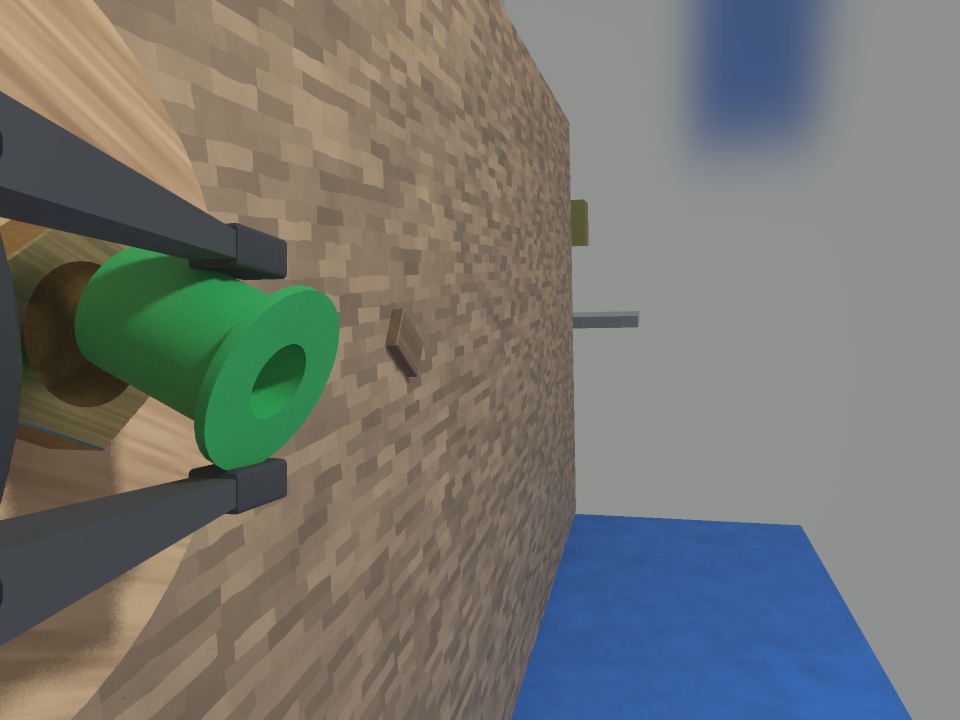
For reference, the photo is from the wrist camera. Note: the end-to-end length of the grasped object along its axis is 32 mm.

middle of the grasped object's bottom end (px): (137, 307)
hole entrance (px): (90, 334)
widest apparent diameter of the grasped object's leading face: 141 px
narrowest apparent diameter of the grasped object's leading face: 99 px
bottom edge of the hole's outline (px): (95, 406)
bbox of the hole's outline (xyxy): [24, 261, 143, 407]
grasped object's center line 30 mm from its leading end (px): (270, 377)
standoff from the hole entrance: 10 mm
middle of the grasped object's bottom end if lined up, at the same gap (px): (137, 333)
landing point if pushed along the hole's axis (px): (90, 308)
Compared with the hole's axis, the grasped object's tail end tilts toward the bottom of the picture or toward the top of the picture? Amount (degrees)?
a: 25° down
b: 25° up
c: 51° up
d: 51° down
a
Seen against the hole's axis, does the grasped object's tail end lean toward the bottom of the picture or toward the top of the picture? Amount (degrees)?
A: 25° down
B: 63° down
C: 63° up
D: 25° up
A
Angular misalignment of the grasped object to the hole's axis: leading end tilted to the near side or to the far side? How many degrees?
far side, 4°
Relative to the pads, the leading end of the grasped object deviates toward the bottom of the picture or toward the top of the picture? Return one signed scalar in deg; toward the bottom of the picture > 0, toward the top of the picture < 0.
-25
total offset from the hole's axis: 5 mm
